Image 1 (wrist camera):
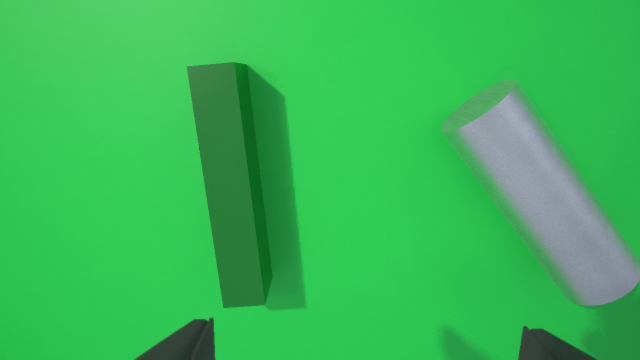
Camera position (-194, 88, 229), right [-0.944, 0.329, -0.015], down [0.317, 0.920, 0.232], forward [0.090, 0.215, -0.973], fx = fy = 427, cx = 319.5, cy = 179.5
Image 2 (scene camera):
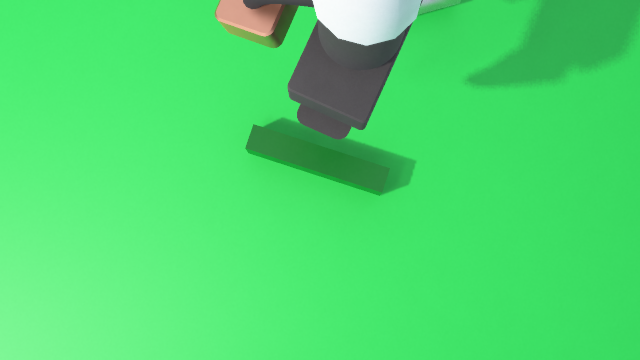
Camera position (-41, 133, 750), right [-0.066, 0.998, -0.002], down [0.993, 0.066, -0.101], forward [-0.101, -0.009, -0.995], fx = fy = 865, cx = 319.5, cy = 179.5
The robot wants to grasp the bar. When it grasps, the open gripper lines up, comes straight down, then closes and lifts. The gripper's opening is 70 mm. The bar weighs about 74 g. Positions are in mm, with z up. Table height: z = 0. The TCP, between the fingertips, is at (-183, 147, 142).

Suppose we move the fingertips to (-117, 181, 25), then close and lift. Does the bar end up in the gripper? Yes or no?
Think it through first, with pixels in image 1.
Open fingertips: (179, 296) and (312, 300)
Their height above the table: 25 mm
Way in: clear.
The fingers overlap it by 6 mm from their tips.
Width at the pads: 21 mm
Once gripped, the pads press on it head-on.
Weight: about 74 g
Center of mass: (235, 185), 58 mm horizontally from the middle of where it's gripped
The pads can hold that.
Answer: Yes

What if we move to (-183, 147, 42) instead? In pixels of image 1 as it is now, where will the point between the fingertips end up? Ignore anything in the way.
(346, 210)

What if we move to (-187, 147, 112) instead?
(371, 277)

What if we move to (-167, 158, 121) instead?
(316, 346)
